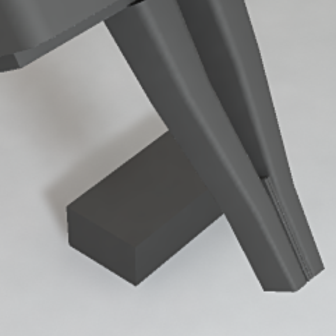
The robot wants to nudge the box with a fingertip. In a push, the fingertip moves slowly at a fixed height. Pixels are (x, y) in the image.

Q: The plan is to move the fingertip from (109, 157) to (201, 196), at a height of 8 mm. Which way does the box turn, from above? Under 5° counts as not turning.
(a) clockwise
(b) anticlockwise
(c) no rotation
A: a
